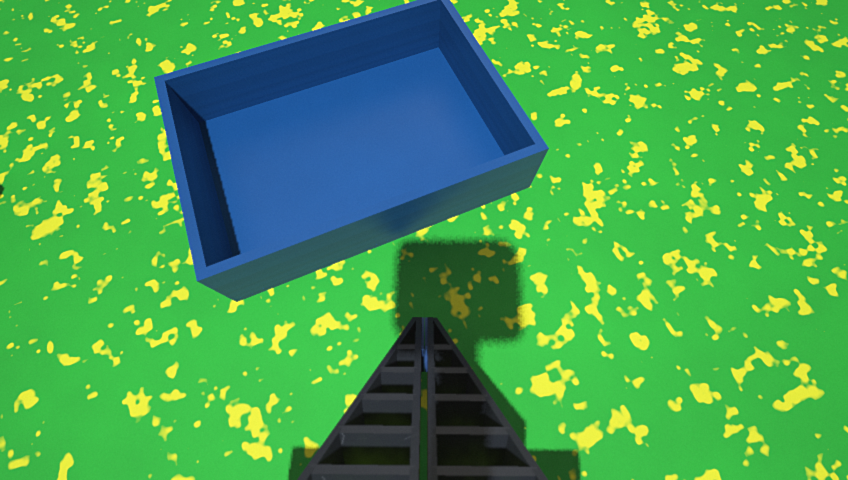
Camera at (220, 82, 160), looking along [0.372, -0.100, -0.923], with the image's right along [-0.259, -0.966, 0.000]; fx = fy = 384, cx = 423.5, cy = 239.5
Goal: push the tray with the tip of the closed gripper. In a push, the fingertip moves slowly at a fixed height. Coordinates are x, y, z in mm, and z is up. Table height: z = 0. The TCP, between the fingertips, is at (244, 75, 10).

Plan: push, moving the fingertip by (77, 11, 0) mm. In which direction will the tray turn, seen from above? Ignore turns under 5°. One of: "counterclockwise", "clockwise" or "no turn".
no turn

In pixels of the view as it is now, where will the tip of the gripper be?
(358, 168)

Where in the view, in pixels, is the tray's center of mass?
(351, 141)

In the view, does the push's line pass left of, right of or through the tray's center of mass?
Through it
